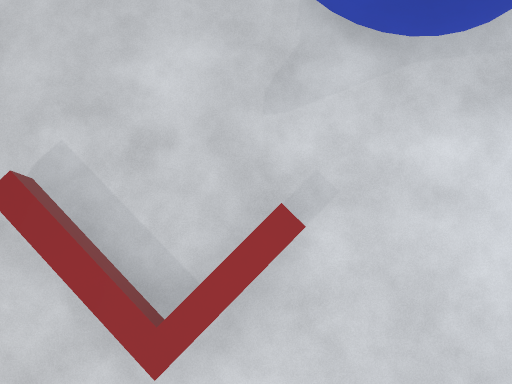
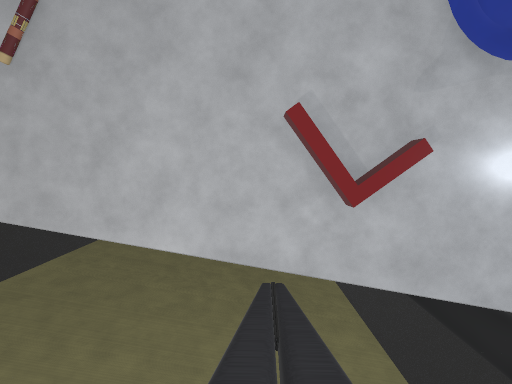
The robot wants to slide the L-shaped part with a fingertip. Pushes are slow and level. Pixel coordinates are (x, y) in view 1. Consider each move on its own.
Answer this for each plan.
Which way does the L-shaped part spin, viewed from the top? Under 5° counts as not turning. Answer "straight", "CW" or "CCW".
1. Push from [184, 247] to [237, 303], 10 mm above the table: CW
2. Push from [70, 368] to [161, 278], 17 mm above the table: CCW
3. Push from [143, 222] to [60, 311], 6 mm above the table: CCW
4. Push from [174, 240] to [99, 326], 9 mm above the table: straight
